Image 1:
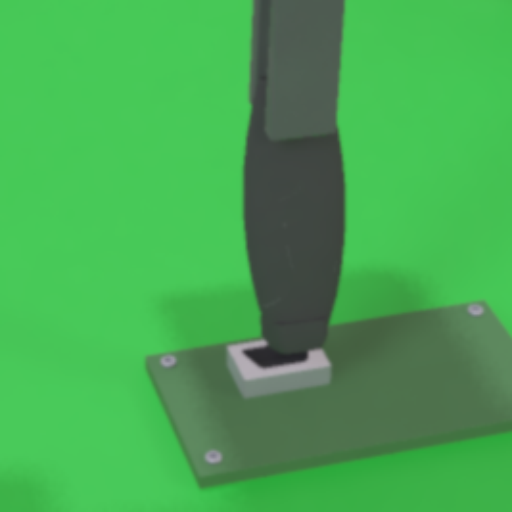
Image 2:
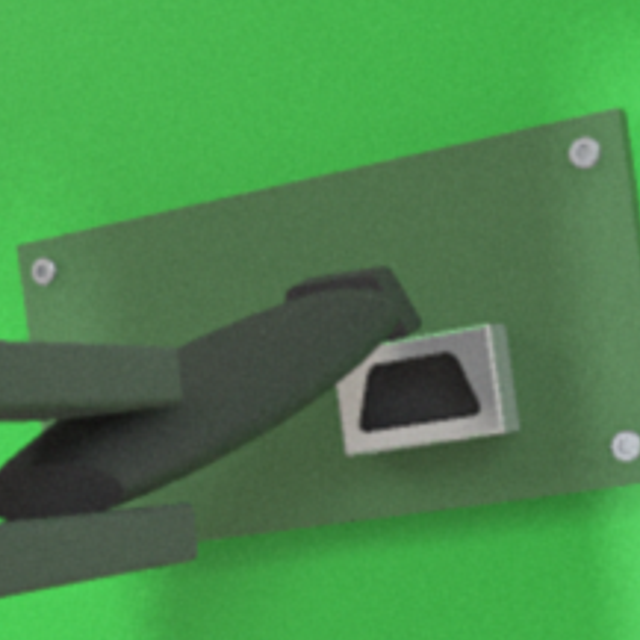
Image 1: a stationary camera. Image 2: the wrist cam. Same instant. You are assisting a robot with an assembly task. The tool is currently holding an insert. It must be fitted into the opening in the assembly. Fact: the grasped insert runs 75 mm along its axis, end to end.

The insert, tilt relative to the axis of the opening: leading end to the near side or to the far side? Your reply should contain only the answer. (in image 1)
Near side
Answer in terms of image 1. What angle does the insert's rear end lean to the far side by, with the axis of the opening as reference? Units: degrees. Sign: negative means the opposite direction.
17
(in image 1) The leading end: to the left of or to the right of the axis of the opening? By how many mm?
5 mm right
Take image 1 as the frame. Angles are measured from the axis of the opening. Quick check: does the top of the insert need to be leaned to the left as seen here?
No.
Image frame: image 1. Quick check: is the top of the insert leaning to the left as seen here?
Yes.
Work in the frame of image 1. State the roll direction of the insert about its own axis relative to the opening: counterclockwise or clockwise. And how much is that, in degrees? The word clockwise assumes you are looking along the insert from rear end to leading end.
2 deg clockwise
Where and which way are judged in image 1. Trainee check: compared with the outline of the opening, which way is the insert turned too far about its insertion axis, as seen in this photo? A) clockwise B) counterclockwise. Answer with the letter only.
A
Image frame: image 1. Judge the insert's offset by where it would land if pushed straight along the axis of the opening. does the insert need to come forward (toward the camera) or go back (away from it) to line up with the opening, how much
back, 12 mm
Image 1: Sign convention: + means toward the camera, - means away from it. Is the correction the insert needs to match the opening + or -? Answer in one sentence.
The correction is -.
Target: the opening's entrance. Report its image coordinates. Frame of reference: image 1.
[279, 354]
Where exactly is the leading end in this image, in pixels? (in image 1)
[298, 347]
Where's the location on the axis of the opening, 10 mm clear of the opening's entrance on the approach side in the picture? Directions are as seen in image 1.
[280, 325]
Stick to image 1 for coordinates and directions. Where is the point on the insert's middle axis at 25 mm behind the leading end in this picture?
[296, 259]
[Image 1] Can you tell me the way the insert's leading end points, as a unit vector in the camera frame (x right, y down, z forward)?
[0.05, 0.98, 0.21]
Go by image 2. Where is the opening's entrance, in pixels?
[415, 391]
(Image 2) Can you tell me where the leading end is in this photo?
[363, 298]
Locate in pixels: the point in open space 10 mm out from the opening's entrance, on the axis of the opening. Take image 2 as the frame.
[386, 391]
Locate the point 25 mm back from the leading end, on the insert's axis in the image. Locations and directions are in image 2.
[282, 348]
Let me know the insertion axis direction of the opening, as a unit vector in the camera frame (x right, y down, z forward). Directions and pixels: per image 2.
[0.38, -0.04, 0.92]
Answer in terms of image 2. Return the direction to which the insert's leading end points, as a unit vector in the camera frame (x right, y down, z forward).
[0.35, -0.33, 0.88]
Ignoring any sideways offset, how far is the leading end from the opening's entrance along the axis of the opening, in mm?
12 mm
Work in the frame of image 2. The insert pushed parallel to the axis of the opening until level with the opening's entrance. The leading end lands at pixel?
[399, 302]
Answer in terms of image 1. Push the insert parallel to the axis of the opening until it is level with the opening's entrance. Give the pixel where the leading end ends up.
[296, 383]
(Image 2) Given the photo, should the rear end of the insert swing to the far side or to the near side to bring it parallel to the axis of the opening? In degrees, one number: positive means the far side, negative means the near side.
2
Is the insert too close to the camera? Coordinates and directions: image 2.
No.
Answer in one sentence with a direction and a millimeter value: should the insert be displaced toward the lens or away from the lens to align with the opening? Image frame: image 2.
It should be displaced 3 mm toward the lens.
